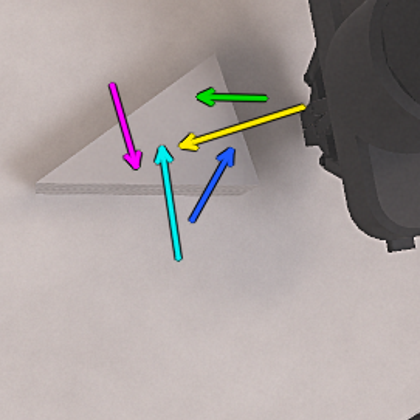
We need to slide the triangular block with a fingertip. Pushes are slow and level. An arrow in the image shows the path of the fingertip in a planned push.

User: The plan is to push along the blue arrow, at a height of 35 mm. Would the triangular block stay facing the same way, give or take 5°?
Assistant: No
